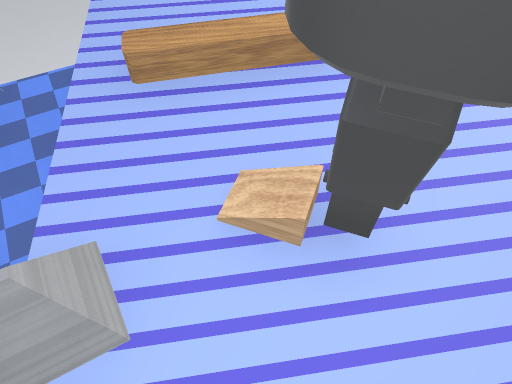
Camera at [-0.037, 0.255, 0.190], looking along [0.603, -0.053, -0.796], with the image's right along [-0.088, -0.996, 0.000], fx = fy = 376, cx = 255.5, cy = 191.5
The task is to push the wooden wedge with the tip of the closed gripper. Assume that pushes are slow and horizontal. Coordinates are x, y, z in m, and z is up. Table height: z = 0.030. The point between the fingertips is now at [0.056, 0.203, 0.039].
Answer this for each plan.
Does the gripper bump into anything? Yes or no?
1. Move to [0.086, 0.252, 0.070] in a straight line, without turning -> Yes
